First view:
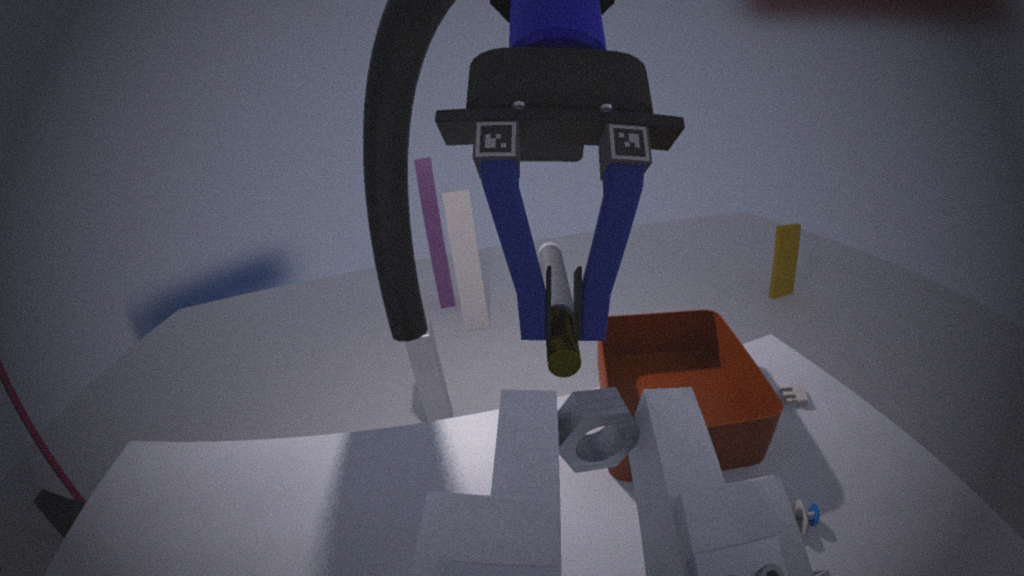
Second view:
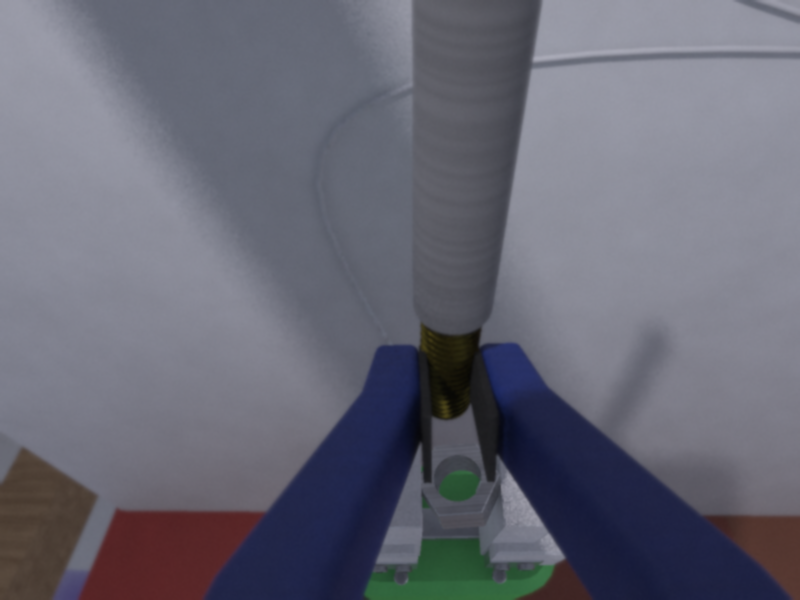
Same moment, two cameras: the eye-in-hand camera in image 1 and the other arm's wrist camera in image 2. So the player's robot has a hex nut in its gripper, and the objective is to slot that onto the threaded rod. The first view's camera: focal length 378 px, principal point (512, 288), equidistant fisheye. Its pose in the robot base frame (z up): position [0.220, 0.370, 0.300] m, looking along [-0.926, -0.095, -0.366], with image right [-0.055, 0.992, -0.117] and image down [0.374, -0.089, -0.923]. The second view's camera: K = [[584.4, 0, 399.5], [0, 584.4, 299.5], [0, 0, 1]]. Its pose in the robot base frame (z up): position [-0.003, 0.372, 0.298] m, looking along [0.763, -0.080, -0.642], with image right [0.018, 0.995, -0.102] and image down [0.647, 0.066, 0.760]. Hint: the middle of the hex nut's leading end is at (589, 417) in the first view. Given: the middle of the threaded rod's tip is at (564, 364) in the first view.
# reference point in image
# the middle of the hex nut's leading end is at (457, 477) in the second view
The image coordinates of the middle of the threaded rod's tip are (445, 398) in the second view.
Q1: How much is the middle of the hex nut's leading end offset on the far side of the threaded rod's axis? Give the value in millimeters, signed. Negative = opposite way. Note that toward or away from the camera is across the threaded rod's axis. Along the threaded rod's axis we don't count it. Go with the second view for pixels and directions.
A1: -3.9
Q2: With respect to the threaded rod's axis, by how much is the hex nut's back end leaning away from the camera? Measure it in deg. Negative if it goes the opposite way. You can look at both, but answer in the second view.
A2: 2
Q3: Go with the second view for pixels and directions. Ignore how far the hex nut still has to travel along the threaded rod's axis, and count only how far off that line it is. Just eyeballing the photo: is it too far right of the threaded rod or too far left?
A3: It's too far right.
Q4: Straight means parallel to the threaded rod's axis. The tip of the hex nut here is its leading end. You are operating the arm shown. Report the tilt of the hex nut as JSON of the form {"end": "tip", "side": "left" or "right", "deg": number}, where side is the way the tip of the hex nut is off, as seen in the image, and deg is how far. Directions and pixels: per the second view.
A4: {"end": "tip", "side": "left", "deg": 9}
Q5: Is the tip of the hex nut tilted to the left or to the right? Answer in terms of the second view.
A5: The tip is tilted to the left.
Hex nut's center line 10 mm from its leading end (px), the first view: (601, 444)
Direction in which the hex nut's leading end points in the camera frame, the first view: [-0.11, -0.38, 0.92]
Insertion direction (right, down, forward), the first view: [0.06, -0.37, 0.93]
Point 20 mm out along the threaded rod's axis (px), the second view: (442, 439)
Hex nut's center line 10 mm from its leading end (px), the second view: (461, 492)
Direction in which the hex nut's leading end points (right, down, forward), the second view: [-0.18, -0.63, -0.76]
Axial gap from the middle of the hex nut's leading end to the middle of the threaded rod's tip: 32.6 mm
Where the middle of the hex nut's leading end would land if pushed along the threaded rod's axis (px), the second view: (465, 416)
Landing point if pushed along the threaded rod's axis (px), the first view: (578, 352)
